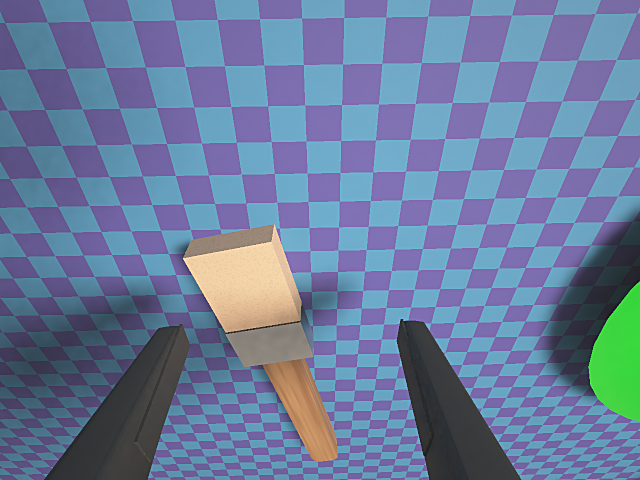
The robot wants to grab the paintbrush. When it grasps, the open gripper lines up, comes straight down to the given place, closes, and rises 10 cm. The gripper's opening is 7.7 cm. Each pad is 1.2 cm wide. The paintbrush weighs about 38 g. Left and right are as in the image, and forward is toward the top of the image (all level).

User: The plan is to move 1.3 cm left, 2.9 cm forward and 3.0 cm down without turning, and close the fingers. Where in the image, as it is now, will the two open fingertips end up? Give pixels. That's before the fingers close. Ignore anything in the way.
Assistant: (158, 223) and (360, 219)

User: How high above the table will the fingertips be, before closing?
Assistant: 0.5 cm

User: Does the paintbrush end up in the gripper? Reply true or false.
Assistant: false
